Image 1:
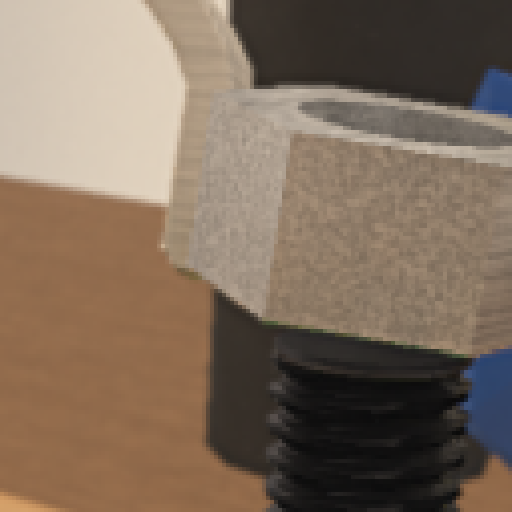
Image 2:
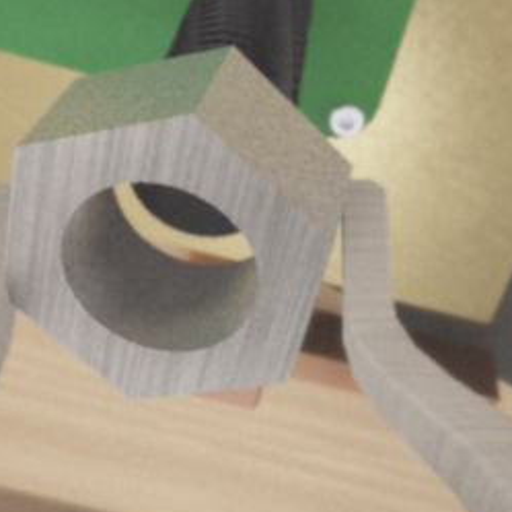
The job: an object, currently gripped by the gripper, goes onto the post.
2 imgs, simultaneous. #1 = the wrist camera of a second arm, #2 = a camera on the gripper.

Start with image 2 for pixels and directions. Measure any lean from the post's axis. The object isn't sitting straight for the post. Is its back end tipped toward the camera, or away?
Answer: Away

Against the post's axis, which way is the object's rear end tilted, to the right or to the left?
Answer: Left
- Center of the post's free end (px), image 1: (373, 343)
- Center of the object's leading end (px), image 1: (376, 301)
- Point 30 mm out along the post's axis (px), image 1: (397, 21)
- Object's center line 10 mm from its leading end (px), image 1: (394, 197)
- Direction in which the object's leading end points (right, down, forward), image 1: [-0.14, 0.94, 0.32]
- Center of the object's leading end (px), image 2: (199, 189)
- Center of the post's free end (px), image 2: (204, 171)
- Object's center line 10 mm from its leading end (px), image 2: (177, 235)
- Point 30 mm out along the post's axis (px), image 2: (158, 324)
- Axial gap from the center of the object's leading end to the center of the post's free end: 4.0 mm
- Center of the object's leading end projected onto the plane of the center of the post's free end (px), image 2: (204, 173)
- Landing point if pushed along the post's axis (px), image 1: (373, 342)
